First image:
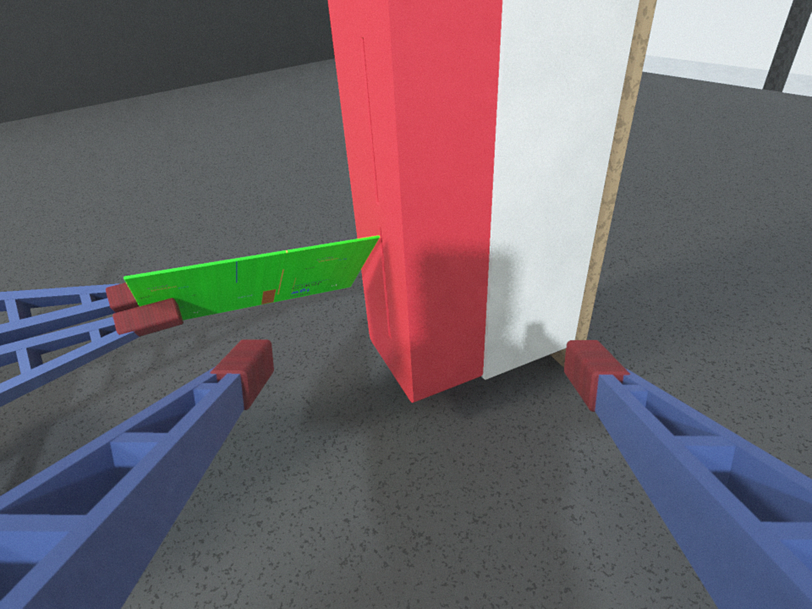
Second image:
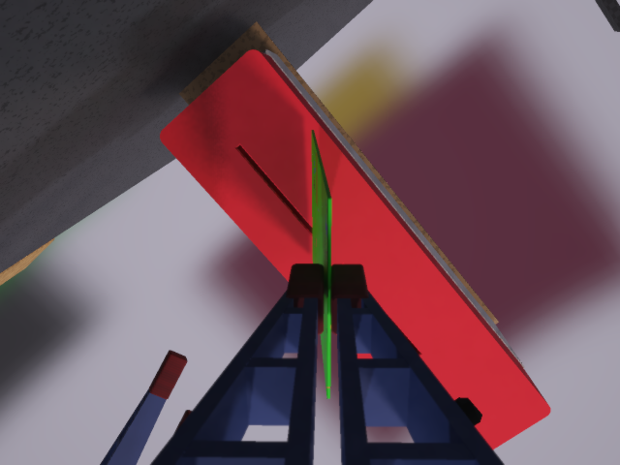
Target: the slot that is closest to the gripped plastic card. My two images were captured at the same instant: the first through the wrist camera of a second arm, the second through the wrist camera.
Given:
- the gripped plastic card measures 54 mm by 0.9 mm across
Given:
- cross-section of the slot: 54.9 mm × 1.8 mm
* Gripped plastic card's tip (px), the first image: (363, 264)
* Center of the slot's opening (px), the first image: (385, 286)
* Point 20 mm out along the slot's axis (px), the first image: (339, 299)
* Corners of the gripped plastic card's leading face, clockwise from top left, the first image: (378, 236), (379, 239), (351, 286), (351, 284)
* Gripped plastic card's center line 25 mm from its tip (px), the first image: (305, 274)
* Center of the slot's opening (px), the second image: (283, 198)
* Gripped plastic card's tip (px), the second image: (313, 197)
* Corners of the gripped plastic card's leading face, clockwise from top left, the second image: (311, 133), (313, 133), (314, 256), (312, 256)
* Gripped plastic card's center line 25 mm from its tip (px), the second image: (316, 219)
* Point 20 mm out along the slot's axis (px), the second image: (278, 210)
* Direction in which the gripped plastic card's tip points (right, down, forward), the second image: [-0.05, -0.36, 0.93]
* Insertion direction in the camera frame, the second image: [0.02, -0.28, 0.96]
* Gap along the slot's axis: 5 mm
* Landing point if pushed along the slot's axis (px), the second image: (313, 195)
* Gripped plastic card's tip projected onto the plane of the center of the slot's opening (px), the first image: (374, 261)
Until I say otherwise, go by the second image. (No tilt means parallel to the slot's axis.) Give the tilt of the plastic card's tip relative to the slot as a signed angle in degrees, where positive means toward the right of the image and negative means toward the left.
-4°
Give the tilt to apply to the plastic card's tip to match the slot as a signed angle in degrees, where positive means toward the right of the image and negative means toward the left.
+4°
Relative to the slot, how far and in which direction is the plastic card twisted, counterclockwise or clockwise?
It's twisted 39° clockwise.
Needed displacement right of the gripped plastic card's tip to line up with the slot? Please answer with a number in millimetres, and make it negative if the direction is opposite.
-12
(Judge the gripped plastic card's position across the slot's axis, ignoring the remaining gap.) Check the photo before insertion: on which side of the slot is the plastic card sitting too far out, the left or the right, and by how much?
The right, 12 mm
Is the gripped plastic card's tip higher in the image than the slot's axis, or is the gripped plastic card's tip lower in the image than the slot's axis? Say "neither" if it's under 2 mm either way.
neither
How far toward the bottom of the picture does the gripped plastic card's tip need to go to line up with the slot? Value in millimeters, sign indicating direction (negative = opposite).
1
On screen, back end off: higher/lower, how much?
Lower, 5°
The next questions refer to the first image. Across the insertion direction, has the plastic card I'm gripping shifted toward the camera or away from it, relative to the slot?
It has shifted away from the camera.
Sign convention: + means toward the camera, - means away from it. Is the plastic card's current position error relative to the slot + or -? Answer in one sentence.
The error is -.
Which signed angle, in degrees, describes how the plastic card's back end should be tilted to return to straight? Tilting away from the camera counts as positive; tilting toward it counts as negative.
+3°
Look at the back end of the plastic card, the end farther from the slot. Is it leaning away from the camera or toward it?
Toward it
